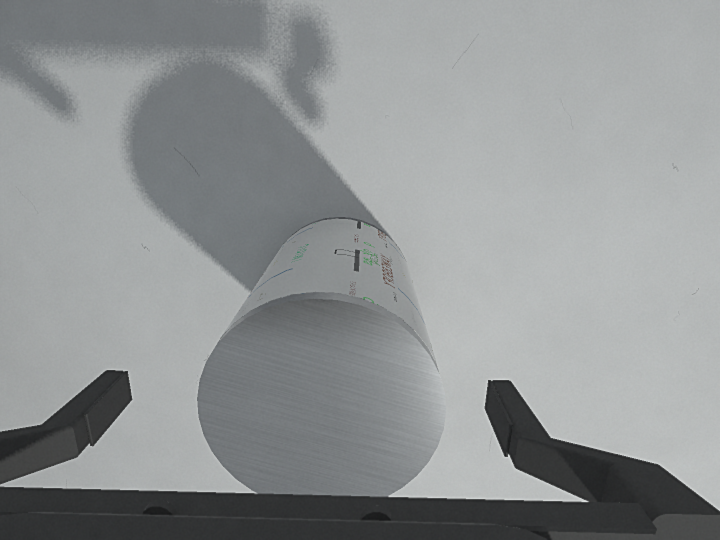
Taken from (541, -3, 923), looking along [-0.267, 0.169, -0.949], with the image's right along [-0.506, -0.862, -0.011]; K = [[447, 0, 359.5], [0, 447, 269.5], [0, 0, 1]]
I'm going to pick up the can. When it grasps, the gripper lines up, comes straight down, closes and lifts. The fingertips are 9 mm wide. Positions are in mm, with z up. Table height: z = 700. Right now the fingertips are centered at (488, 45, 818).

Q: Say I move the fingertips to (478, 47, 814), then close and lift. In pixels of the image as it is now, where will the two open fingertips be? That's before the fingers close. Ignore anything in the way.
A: (153, 407) and (490, 416)

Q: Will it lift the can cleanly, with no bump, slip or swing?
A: No
